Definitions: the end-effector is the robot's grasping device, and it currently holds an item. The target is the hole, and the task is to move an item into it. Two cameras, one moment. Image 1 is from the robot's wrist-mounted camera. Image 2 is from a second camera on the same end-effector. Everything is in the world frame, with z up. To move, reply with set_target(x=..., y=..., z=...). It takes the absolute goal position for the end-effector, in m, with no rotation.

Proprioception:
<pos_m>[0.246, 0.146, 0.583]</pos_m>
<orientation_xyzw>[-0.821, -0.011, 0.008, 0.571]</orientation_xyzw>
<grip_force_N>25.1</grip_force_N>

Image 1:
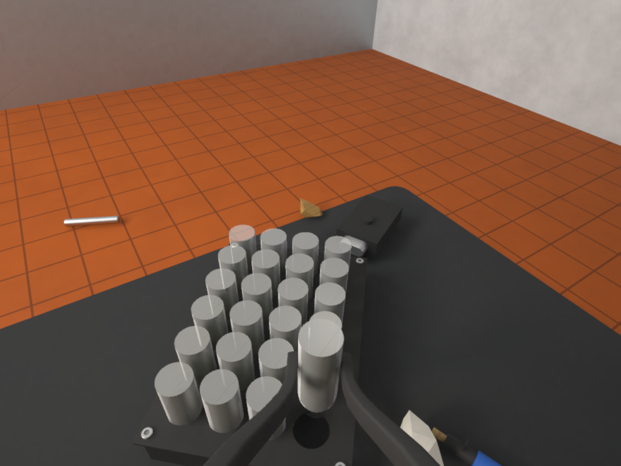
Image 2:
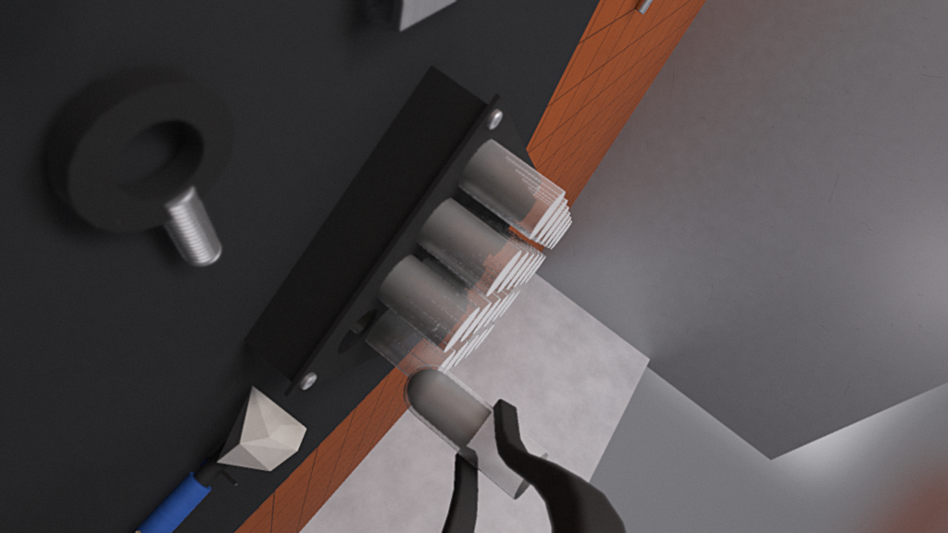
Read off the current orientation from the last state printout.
[-0.821, -0.011, 0.008, 0.571]

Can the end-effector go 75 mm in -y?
set_target(x=0.246, y=0.071, z=0.583)
